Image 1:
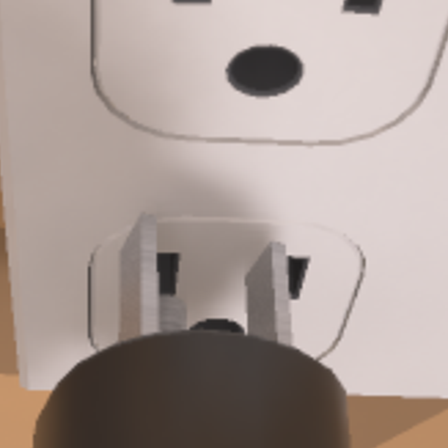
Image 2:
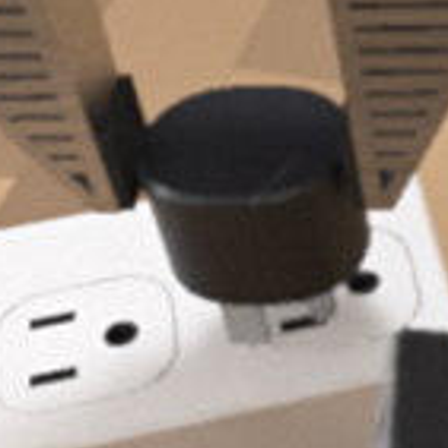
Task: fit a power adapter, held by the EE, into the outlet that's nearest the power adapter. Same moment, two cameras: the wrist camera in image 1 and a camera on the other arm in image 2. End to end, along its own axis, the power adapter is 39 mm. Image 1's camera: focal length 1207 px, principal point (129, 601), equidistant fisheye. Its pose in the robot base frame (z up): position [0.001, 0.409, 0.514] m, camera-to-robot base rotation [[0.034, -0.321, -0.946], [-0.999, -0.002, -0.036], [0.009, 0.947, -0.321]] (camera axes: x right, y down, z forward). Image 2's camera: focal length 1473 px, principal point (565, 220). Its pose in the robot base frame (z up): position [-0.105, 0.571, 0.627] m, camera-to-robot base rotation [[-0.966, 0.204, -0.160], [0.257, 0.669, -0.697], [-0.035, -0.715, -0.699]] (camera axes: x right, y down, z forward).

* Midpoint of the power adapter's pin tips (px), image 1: (183, 273)
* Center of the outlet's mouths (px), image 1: (221, 304)
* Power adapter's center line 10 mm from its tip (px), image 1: (185, 361)
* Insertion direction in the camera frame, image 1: [-0.01, -0.95, 0.32]
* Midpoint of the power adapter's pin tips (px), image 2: (288, 312)
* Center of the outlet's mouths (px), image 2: (328, 289)
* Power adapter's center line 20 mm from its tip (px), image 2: (266, 229)
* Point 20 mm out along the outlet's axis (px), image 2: (310, 204)
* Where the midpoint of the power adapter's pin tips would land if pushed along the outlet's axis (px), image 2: (289, 317)
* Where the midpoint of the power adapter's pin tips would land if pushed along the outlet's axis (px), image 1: (183, 263)

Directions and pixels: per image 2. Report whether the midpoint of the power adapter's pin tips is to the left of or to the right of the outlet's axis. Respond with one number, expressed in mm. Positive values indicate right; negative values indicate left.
-7.3

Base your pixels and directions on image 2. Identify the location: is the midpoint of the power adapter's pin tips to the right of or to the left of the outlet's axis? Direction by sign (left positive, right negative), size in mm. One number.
7.3

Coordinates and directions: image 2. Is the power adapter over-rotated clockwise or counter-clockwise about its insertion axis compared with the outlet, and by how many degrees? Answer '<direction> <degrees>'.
clockwise 16

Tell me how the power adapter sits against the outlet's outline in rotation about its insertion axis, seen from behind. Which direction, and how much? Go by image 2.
Clockwise, 16 degrees

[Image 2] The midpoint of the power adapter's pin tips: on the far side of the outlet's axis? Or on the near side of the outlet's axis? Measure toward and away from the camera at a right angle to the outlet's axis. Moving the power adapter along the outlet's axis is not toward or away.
Near side

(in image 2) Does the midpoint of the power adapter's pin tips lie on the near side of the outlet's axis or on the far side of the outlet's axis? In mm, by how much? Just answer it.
4.3 mm to the near side

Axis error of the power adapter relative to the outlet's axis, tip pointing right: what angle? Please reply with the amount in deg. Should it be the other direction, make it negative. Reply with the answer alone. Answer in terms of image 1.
1

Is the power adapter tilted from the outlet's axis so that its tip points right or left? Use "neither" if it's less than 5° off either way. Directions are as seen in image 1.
neither
